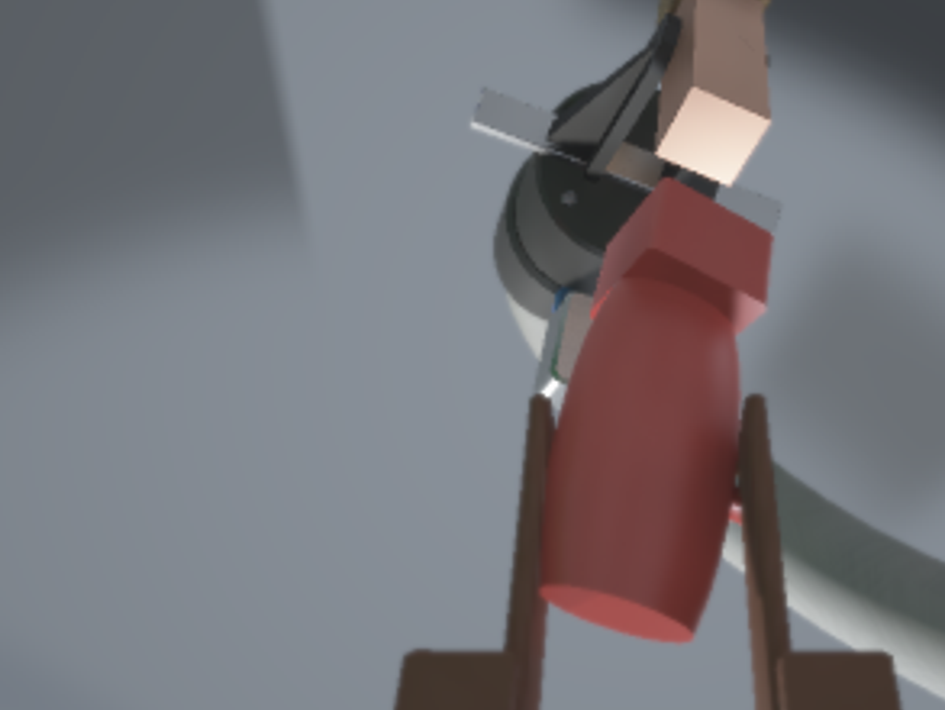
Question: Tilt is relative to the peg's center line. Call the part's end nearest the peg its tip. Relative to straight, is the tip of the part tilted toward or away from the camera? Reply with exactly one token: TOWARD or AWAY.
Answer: TOWARD

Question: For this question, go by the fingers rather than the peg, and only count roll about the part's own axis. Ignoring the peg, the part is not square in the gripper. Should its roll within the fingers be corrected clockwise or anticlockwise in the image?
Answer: Anticlockwise

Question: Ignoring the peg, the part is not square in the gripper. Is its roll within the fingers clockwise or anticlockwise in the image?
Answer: Clockwise

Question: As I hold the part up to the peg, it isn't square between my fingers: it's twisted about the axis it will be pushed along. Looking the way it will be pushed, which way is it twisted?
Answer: Clockwise

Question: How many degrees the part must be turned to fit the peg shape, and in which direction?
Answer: 6° counterclockwise

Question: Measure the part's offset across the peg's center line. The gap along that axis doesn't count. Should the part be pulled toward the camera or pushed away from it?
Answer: pushed

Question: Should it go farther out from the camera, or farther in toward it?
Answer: Farther out from the camera, 2.3 mm.

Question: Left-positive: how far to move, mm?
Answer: -4.4 mm

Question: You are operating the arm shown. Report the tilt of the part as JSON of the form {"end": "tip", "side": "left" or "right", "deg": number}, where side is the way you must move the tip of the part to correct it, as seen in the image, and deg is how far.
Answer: {"end": "tip", "side": "left", "deg": 6}

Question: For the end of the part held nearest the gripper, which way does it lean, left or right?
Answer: left
